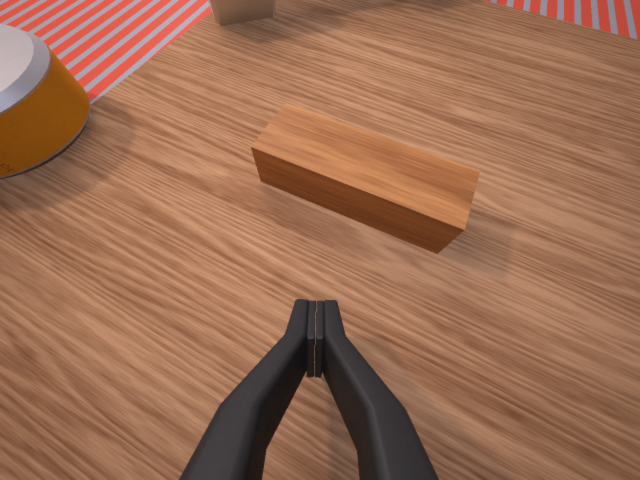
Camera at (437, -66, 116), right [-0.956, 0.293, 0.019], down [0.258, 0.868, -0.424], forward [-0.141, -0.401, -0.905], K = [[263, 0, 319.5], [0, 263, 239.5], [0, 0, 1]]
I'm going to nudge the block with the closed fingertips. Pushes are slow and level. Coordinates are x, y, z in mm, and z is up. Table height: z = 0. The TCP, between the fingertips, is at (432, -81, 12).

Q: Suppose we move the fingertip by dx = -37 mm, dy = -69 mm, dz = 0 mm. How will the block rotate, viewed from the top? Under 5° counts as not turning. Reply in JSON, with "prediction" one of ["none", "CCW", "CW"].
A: {"prediction": "CW"}

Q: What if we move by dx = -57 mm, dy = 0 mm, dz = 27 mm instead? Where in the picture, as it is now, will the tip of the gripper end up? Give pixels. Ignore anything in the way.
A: (487, 252)
